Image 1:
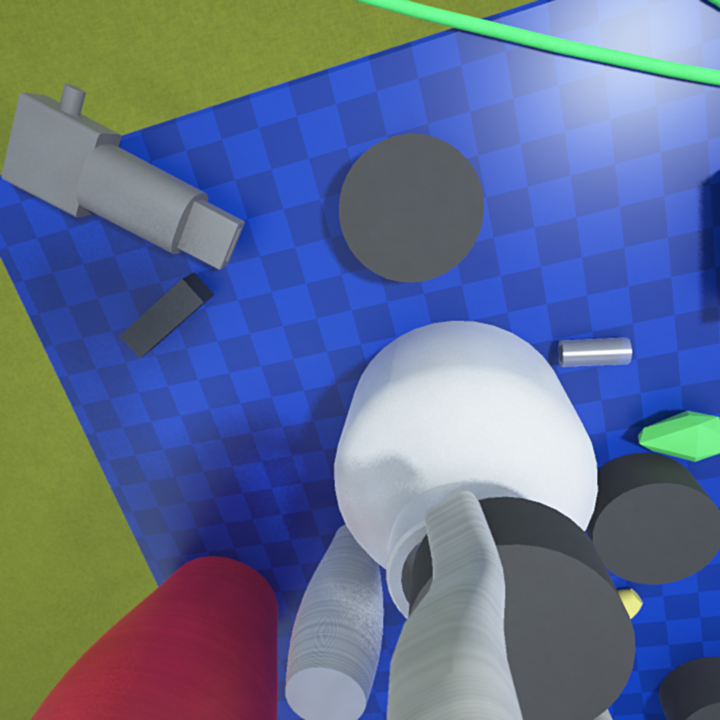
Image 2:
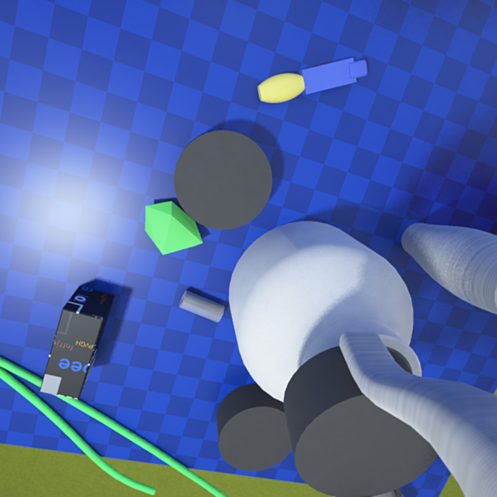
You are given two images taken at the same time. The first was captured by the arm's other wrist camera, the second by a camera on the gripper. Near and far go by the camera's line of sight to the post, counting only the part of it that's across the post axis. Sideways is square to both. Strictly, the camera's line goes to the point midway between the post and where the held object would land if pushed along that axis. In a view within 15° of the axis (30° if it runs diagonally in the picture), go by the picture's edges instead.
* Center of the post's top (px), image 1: [470, 583]
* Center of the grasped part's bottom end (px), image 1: [505, 583]
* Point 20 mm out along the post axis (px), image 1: [475, 642]
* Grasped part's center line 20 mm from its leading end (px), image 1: [515, 634]
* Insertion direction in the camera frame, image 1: [0.12, -0.35, 0.93]
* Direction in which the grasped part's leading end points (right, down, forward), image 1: [0.14, -0.21, 0.97]
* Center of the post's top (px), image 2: [367, 388]
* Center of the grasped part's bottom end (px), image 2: [347, 395]
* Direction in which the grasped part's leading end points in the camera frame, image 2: [-0.08, -0.41, 0.91]
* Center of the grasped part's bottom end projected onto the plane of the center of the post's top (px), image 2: [343, 388]
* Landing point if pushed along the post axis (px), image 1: [504, 572]
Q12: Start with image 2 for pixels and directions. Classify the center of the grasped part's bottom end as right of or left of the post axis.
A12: Left
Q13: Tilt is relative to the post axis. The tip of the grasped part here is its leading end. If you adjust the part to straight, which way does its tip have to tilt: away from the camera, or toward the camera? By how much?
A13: Away from the camera, 5 degrees
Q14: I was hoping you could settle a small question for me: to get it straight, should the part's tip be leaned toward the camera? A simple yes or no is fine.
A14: No
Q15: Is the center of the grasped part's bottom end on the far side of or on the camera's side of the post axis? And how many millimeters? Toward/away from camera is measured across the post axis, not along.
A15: Camera's side, 6 mm
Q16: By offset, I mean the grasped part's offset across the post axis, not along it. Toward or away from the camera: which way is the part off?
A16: Toward the camera
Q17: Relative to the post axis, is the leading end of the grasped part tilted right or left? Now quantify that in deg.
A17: Right, 7°
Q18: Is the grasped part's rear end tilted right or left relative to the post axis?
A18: Left
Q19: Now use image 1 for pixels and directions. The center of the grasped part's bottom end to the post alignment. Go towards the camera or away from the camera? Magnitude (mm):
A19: Away, 3 mm
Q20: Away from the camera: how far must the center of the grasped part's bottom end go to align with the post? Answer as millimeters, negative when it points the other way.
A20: 3
